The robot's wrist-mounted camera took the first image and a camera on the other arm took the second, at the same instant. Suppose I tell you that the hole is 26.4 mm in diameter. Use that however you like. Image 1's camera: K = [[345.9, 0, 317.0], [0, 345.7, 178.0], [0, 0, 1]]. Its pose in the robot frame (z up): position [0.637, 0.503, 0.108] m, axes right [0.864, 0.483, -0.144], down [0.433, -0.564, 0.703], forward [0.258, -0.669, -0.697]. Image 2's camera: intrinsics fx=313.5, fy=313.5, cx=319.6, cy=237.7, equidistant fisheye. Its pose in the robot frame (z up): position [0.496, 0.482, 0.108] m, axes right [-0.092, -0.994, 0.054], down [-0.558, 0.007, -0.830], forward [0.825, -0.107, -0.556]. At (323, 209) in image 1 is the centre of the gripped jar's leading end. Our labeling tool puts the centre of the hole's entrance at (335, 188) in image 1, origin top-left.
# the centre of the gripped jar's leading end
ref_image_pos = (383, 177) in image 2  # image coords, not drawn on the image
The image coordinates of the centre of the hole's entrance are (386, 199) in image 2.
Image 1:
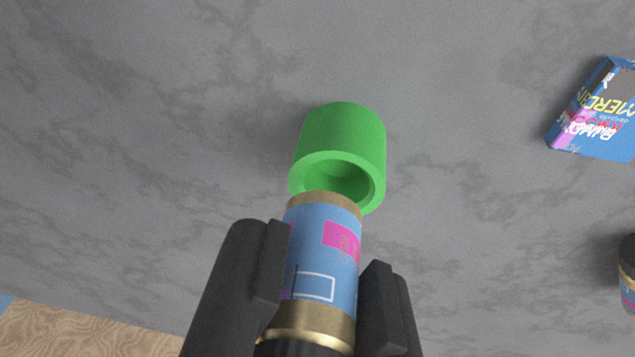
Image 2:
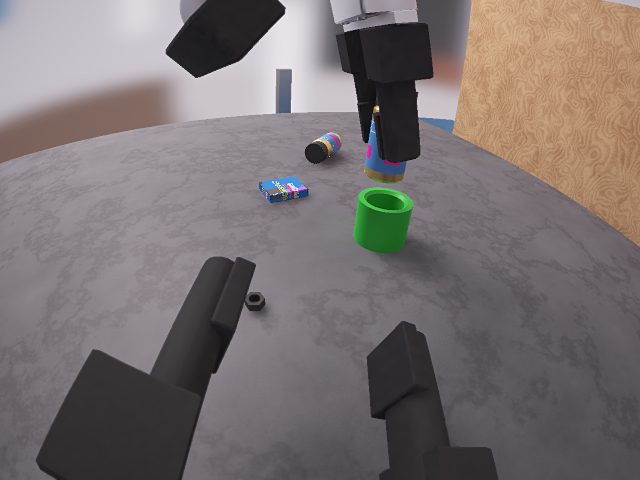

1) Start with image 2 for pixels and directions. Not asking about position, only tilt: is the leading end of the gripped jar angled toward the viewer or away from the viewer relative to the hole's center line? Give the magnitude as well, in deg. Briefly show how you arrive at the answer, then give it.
Leading end at (383, 177)
10 mm back along its center line: (385, 162)
If it were straight, that would be at (385, 162)
The difference has a component of 0.3 px away from the viewer
At about 0.51 px/mm, that's 0.3 / 0.51 = 0.6 mm
Its tail end leans asin(0.6 / 10) = 3° that way, so its leading end points toward the viewer
Answer: 3 deg toward

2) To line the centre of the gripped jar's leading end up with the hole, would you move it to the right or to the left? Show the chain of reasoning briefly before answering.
Leading end at (383, 177), hole at (386, 199)
Gap along the axis ≈ 18.7 mm
Pushed straight in, it lands at (379, 203)
Its miss has a component of 6.3 px to the left
Scale that way ≈ 1.49 px/mm
Offset = 6.3 / 1.49 = 4.2 mm
Answer: Right

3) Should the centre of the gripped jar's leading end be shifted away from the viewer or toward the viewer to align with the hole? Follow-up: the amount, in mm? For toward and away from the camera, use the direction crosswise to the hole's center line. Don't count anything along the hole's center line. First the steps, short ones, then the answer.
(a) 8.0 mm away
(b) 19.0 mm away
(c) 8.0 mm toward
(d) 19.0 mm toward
Image 2: leading end at (383, 177), hole at (386, 199)
Image 1: leading end at (323, 209), hole at (335, 188)
Let g be the gap along the axis, d the offset away from image 2's camera, and s the offset to the right in image 2
s ≈ -4.2 mm
In image 2 it looks 13.5 mm out along the axis: 0.9 g + 0.43 d = 13.5
In image 1 it looks -2.7 mm across the axis (right is positive): 0.71 d - 0.71 s = -2.7
Solving: g = 18.8 mm, d = -8.0 mm
Answer: a

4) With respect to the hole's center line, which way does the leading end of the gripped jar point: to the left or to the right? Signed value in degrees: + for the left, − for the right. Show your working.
Leading end at (383, 177)
10 mm back along its center line: (385, 162)
If it were straight, that would be at (385, 162)
The difference has a component of 0.5 px to the right
At about 1.61 px/mm, that's 0.5 / 1.61 = 0.3 mm
Its tail end leans asin(0.3 / 10) = 2° that way, so its leading end points to the left
Answer: 2
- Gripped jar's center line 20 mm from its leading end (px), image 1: (315, 264)
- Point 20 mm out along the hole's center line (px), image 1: (329, 229)
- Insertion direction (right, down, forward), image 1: [0.14, -0.70, 0.70]
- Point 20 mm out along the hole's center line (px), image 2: (390, 172)
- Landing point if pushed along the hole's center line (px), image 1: (330, 170)
